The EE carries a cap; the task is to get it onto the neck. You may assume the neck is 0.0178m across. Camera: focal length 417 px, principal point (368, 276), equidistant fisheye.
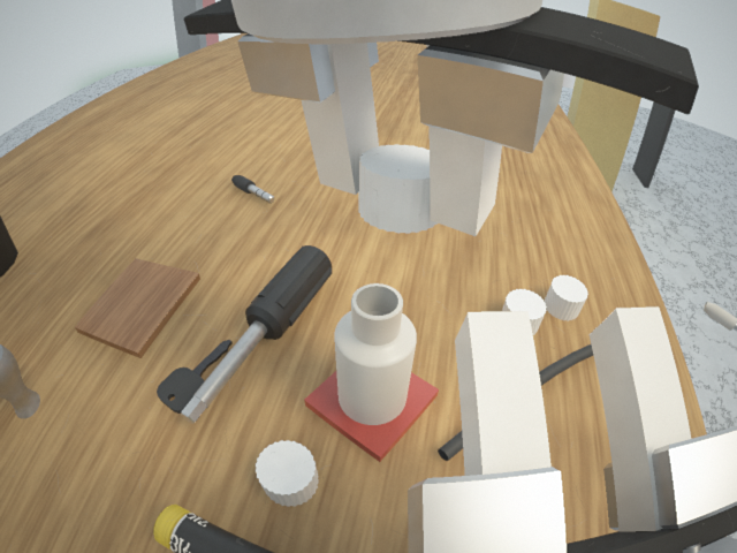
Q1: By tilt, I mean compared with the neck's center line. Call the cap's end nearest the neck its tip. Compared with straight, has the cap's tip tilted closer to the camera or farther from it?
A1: Closer to the camera.

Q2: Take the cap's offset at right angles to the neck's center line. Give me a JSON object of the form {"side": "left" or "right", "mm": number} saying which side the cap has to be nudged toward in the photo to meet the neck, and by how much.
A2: {"side": "left", "mm": 5.3}

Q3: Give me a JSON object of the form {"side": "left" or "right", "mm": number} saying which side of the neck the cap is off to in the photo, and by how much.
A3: {"side": "right", "mm": 5.3}

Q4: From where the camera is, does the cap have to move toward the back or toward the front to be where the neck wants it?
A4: back

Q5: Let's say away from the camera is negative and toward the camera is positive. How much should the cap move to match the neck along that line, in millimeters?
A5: -2.3 mm
